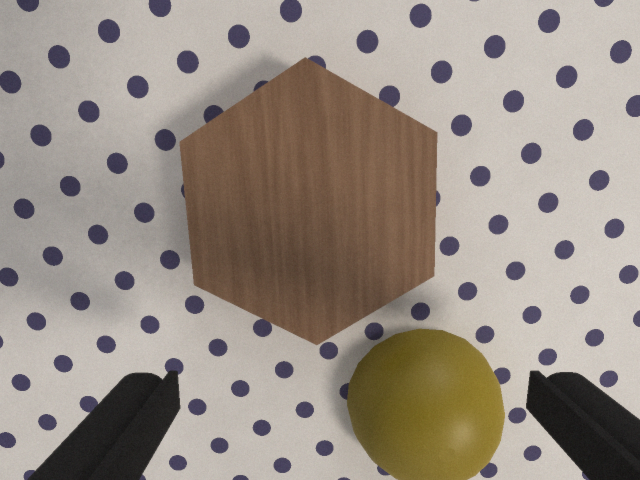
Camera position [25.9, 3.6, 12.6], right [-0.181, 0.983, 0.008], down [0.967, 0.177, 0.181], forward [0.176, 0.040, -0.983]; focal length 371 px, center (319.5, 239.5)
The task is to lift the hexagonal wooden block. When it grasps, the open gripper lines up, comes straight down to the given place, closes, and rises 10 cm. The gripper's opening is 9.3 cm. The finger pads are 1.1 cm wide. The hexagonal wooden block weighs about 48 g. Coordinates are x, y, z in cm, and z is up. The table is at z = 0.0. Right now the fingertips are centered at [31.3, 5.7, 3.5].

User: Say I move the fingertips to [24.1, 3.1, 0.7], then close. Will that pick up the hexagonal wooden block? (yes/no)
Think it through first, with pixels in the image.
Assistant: Open fingertips: [156, 108] and [462, 110]
Their height above the table: 0.7 cm
Way in: clear.
The fingers overlap it by 1.0 cm from their tips.
They meet a corner or a slope.
That's too steep for friction to hold.
Answer: no

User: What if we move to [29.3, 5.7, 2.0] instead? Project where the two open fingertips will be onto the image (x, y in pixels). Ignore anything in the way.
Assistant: [206, 296] and [516, 297]

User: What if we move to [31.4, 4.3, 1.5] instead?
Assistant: [162, 348] and [451, 347]

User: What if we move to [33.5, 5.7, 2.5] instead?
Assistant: [184, 432] and [487, 431]

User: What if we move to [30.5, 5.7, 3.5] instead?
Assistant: [183, 362] and [535, 362]

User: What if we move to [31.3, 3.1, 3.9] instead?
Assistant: [75, 382] and [441, 381]

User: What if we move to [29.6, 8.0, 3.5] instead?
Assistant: [278, 343] and [632, 343]
